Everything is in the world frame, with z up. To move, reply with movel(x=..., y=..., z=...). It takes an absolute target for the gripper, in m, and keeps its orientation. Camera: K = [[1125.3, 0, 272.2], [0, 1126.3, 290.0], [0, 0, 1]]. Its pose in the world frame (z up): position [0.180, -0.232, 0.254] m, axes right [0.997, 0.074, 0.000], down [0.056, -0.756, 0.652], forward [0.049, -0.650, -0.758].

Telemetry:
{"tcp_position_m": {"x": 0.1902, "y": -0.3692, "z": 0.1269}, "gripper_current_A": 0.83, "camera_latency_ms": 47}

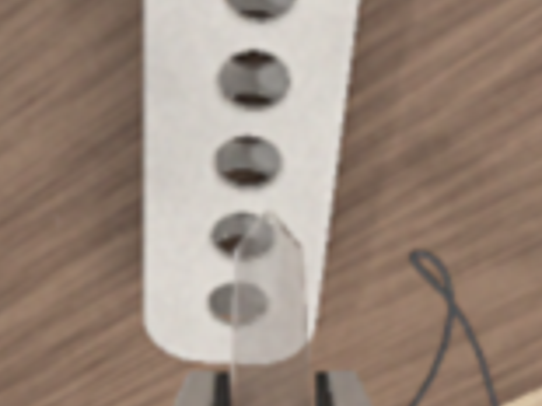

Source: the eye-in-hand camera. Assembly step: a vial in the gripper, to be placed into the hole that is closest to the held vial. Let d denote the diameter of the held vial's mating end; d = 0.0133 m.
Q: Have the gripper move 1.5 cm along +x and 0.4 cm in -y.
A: movel(x=0.2052, y=-0.3732, z=0.1269)

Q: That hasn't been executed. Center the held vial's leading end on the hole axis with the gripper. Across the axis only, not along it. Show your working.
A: Now at {"x": 0.1902, "y": -0.3692, "z": 0.1269}
Move by {"x": -0.0039, "y": 0.0057, "z": 0.0000}
x: 0.1902 - 0.0039 = 0.1863
y: -0.3692 + 0.0057 = -0.3635
z: 0.1269 + 0.0000 = 0.1269
Answer: movel(x=0.1863, y=-0.3635, z=0.1269)

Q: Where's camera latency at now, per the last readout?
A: 47 ms
